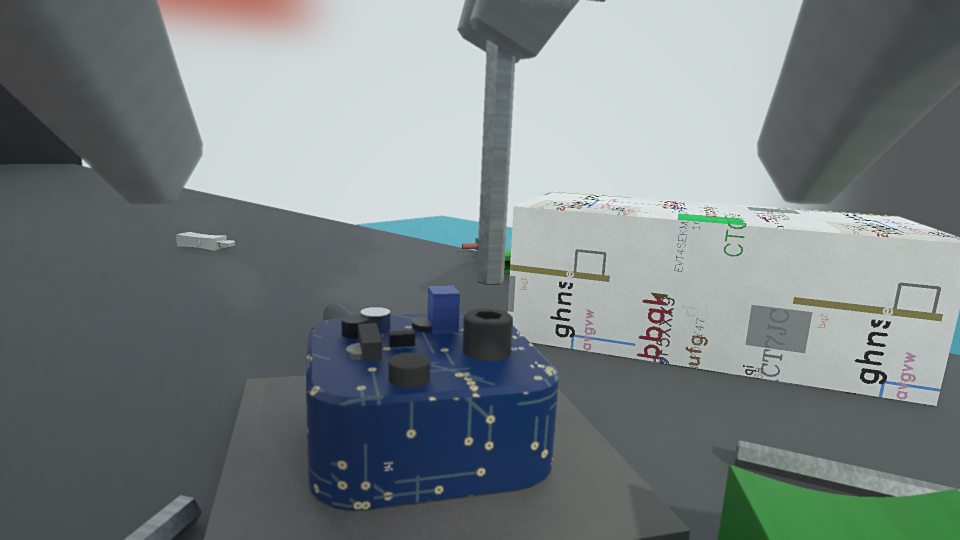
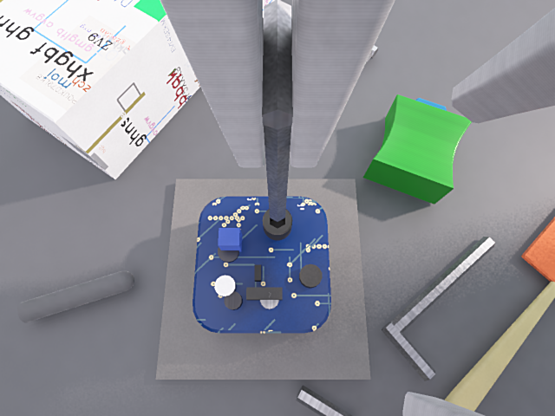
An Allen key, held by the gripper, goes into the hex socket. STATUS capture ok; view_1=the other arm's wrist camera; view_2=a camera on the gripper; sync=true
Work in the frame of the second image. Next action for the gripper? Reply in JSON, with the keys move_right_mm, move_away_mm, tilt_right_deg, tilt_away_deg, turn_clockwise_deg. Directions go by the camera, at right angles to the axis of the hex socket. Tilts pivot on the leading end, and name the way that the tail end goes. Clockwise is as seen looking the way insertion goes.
{"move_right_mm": 0.0, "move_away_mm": 0.0, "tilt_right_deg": 0, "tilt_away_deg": 0, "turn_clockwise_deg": 0}
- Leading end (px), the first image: [490, 282]
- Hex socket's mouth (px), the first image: [488, 315]
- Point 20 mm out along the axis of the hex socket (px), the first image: [493, 211]
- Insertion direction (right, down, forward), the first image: [-0.04, 0.97, 0.23]
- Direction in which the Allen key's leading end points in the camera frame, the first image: [-0.04, 0.97, 0.23]
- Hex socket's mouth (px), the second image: [277, 220]
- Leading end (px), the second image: [277, 213]
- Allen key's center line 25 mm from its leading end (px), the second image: [277, 179]
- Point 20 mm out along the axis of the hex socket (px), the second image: [277, 197]
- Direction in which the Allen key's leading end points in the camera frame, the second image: [0.00, 0.33, 0.94]
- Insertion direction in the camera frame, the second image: [0.00, 0.33, 0.94]
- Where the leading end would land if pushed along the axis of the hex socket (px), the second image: [277, 220]
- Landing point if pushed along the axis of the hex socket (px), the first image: [488, 315]
